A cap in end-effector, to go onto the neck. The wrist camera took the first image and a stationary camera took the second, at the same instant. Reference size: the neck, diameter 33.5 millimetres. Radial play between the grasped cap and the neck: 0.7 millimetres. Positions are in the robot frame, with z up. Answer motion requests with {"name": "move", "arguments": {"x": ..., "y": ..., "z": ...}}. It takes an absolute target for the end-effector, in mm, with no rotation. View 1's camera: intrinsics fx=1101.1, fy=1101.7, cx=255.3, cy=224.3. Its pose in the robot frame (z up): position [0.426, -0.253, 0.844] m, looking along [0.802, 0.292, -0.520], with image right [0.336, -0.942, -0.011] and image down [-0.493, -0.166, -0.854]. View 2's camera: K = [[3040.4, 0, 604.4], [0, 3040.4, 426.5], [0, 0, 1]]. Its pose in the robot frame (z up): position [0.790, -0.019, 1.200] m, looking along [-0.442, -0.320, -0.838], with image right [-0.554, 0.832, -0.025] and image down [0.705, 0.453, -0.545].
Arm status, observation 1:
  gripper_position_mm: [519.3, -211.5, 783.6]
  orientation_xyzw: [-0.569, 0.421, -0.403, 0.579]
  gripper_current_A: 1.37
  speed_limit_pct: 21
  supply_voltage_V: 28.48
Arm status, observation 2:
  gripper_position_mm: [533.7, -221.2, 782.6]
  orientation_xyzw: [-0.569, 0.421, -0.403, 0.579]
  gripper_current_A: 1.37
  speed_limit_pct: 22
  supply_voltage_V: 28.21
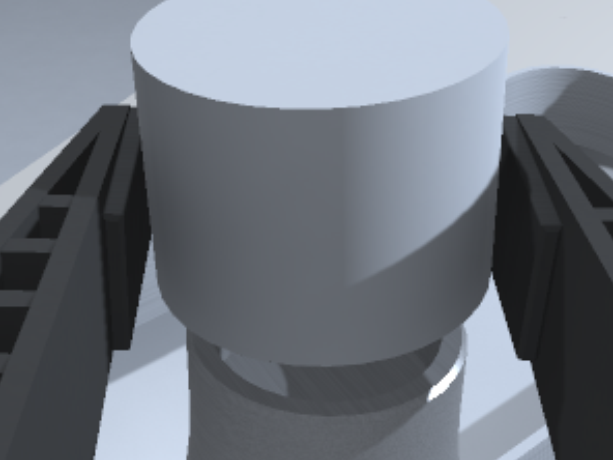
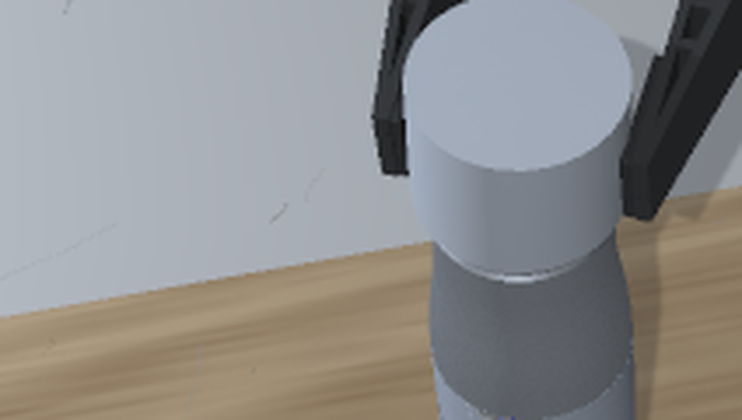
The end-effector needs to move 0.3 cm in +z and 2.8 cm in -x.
{"name": "move", "arguments": {"x": 505.7, "y": -221.2, "z": 785.6}}
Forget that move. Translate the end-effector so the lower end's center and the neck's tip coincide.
{"name": "move", "arguments": {"x": 532.3, "y": -222.3, "z": 774.7}}
